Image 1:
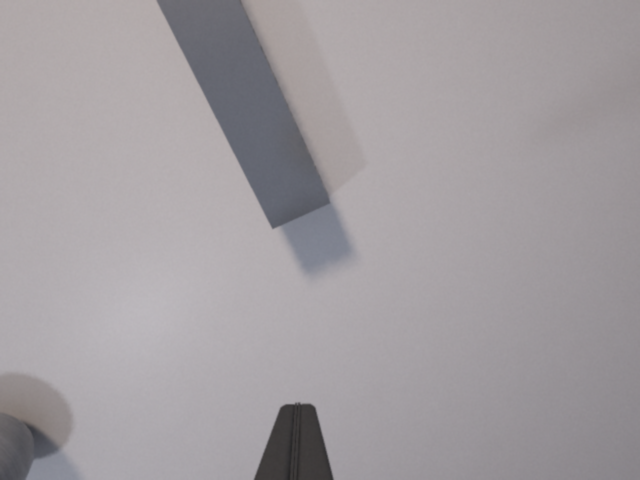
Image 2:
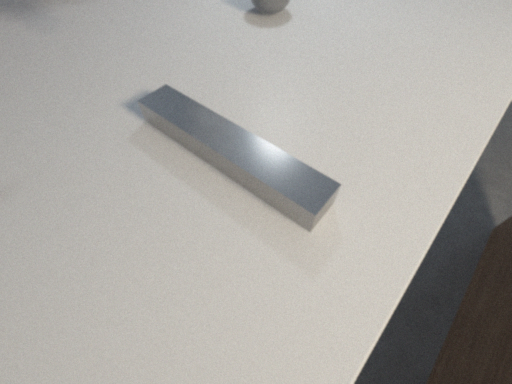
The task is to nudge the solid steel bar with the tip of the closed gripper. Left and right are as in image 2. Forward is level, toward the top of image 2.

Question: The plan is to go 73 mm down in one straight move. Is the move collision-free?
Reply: Yes.
